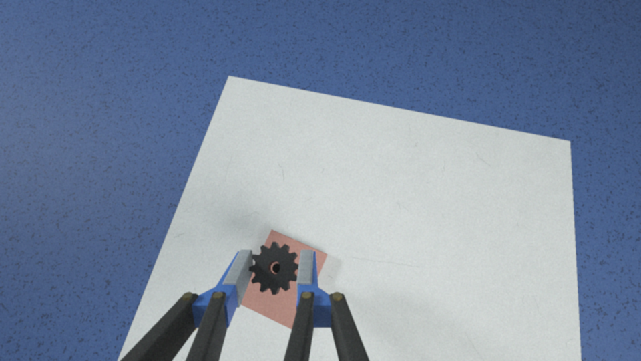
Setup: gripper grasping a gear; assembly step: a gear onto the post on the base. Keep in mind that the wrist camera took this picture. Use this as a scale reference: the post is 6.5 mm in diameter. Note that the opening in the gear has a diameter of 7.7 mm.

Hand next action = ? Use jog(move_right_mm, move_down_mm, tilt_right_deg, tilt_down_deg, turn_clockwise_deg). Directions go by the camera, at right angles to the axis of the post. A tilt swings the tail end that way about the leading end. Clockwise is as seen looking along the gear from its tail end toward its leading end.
jog(-1.2, 0.2, 0, -1, 0)
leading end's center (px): [276, 267]
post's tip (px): [276, 268]
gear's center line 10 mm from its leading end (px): [274, 267]
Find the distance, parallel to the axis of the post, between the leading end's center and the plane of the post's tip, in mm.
Hard to tell when looking along the axis: about 0 to 14 mm. A side view would settle it.
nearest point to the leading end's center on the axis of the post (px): [275, 268]
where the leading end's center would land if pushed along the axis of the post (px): [278, 268]
